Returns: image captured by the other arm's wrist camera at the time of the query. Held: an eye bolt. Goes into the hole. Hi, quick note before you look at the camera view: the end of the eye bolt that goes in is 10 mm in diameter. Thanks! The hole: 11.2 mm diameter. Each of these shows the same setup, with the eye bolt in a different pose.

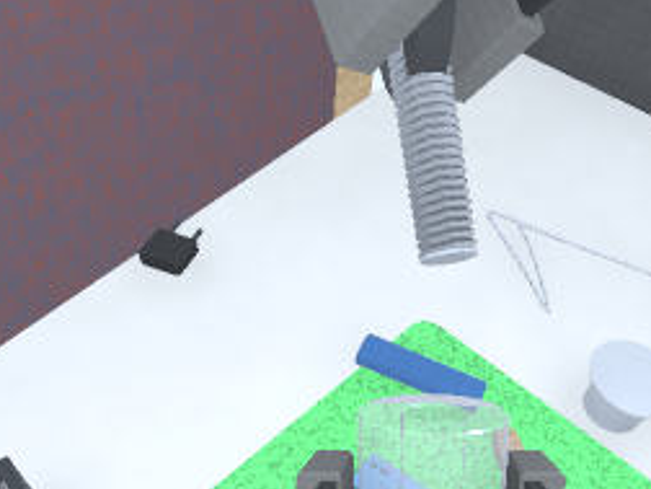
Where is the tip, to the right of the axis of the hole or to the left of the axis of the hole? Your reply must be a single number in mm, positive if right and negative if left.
1.7
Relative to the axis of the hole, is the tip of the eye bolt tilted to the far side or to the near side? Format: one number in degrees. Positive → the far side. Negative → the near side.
-12

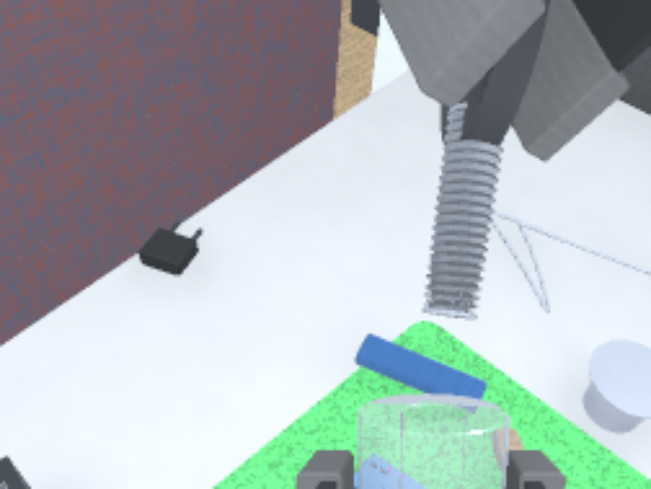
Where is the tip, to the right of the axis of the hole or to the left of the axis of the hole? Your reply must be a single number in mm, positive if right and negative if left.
2.1
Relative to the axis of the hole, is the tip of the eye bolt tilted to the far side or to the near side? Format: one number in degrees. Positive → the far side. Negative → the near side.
-8

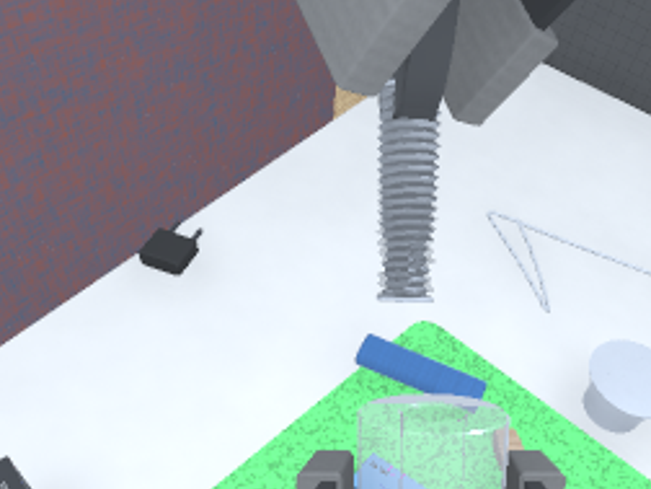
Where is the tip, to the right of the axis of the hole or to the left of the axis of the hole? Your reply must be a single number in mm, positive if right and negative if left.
-5.3
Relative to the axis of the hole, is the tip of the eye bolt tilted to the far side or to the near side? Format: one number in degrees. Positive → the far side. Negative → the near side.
-2

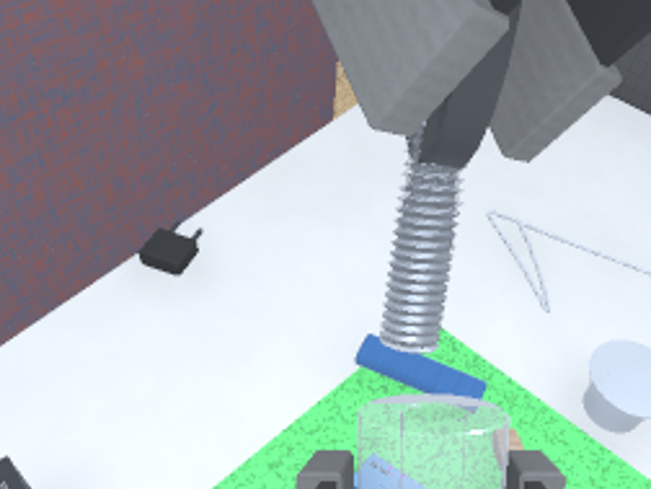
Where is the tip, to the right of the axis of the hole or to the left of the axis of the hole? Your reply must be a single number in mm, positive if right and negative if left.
-4.5
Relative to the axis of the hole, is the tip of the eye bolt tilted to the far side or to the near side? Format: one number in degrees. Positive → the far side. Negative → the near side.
7

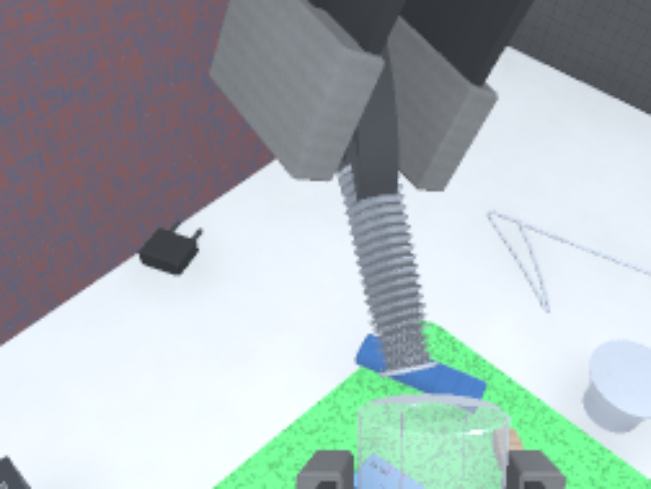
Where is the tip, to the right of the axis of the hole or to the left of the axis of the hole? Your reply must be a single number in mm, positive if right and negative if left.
-4.2
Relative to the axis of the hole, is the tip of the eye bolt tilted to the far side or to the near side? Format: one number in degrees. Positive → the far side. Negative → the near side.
-10

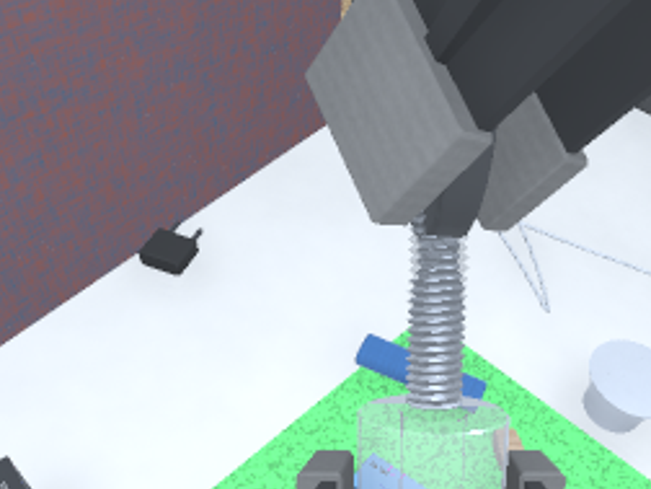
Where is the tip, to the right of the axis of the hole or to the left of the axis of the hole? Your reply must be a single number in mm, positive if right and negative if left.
0.0
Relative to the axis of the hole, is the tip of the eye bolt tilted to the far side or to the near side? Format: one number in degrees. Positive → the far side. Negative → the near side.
0

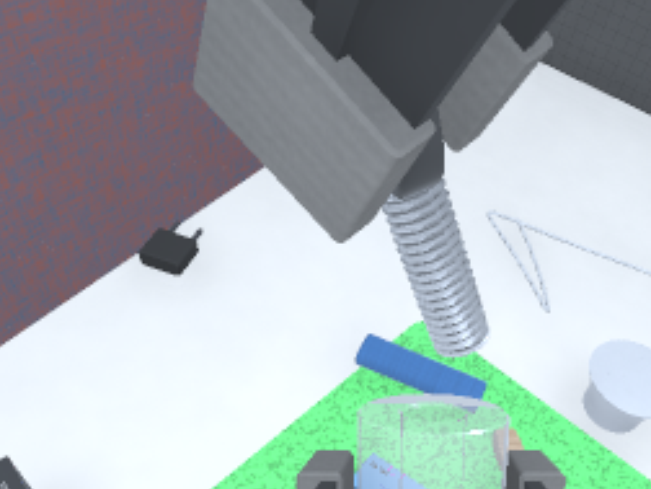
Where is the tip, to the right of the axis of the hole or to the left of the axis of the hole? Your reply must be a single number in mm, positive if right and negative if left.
4.4
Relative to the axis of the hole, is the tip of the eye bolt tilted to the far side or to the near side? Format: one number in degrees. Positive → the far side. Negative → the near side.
25

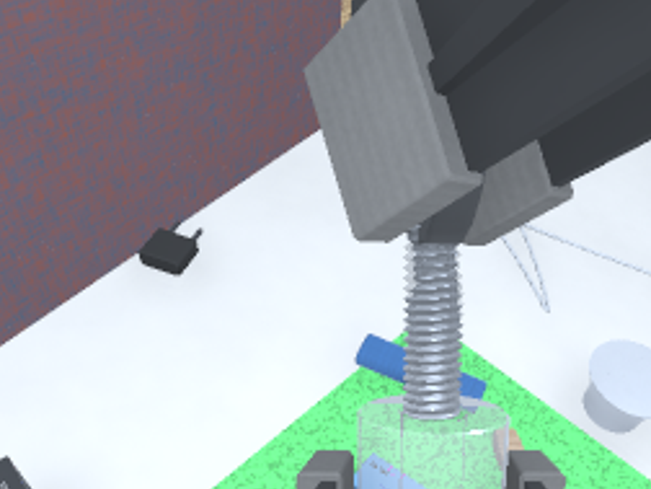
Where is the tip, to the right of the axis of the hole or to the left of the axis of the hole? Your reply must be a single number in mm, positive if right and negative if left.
-0.3
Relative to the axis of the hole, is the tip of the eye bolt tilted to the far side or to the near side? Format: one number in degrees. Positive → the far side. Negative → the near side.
-1
